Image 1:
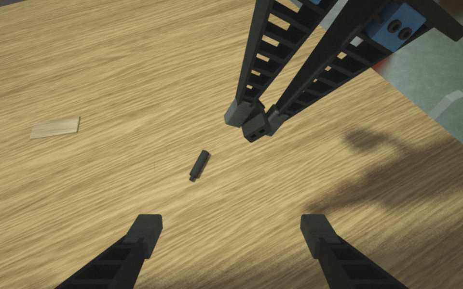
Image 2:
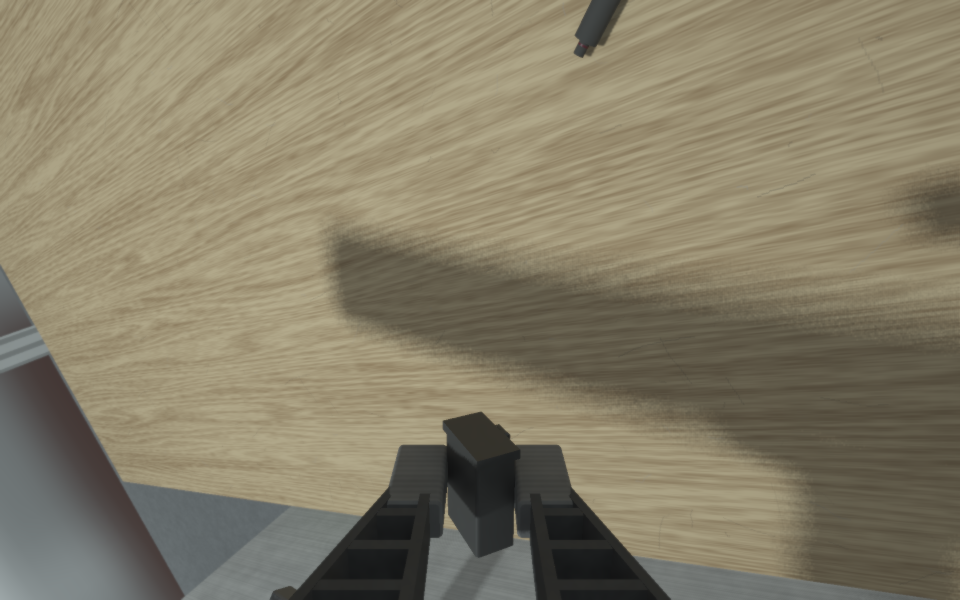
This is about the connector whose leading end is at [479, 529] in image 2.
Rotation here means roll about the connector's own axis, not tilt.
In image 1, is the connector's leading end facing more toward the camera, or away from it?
toward
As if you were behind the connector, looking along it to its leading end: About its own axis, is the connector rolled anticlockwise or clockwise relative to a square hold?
anticlockwise
